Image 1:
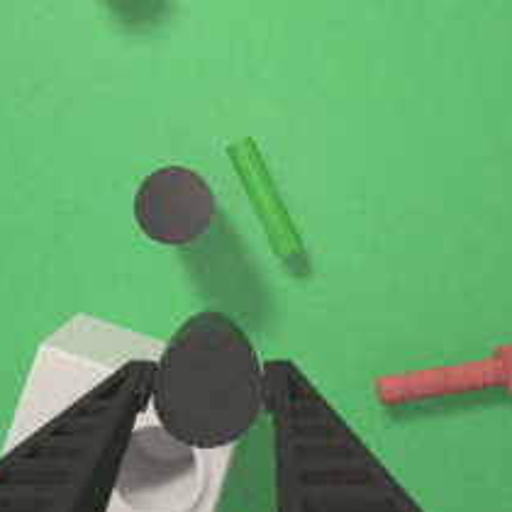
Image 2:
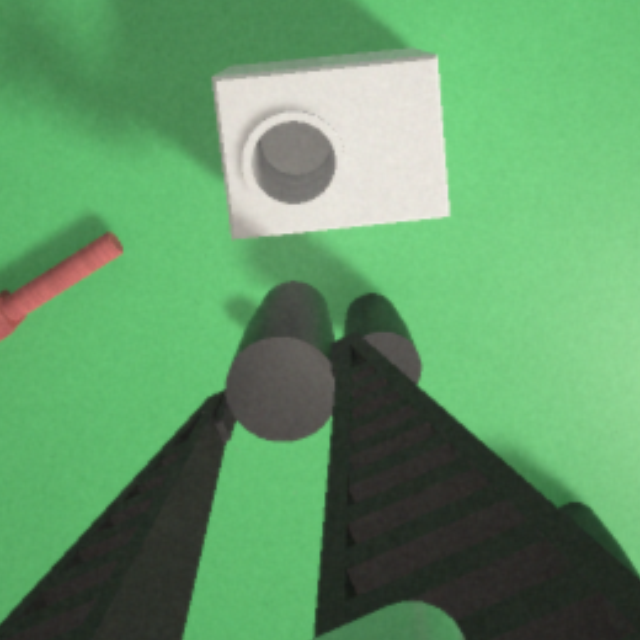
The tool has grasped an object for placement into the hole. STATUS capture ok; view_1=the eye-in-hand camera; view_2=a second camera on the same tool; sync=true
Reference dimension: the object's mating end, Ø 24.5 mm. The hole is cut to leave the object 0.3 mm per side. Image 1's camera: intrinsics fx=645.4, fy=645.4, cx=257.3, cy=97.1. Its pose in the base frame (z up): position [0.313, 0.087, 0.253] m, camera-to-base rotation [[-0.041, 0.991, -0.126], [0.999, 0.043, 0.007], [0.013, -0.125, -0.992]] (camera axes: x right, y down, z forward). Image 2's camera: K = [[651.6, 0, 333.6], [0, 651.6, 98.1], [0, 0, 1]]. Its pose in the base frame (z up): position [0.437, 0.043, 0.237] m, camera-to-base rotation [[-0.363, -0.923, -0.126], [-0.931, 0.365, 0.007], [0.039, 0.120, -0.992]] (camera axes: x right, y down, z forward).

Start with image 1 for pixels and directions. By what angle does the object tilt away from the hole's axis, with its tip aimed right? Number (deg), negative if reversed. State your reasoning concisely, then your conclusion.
Tip at [209, 346]
30 mm back along its center line: [208, 379]
If it were straight, that would be at [201, 378]
The difference has a component of 7.1 px right
At about 4.15 px/mm, that's 7.1 / 4.15 = 1.7 mm
Its back end leans asin(1.7 / 30) = 3° that way, so its tip points left
Answer: -3
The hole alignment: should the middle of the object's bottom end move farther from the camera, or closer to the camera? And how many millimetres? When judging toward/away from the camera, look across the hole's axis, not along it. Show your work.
Image 1: tip at [209, 346], hole at [154, 469]
Image 2: tip at [294, 314], hole at [293, 162]
Let g be the gap along the axis, d the offset away from image 1's camera, and s the offset to the right in image 1
s ≈ 5.1 mm
In image 1 it looks -33.0 mm out along the axis: 0.4 g + 0.91 d - 0.03 s = -33.0
In image 2 it looks 42.6 mm out along the axis: 0.22 g - 0.95 d + 0.22 s = 42.6
Solving: g = 11.3 mm, d = -41.1 mm
Answer: farther, 41.1 mm
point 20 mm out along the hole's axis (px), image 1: [143, 502]
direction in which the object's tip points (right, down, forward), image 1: [-0.07, 0.12, 0.99]
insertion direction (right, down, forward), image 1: [-0.01, 0.13, 0.99]
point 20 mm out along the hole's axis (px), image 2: [292, 179]
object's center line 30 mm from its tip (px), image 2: [284, 372]
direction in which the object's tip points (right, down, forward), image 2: [0.02, -0.14, 0.99]
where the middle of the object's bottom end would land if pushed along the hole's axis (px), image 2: [295, 297]
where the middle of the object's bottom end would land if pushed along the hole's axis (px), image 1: [211, 336]
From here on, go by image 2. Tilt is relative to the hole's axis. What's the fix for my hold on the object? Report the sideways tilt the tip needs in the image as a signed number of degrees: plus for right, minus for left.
-3°
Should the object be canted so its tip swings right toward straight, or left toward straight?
Left
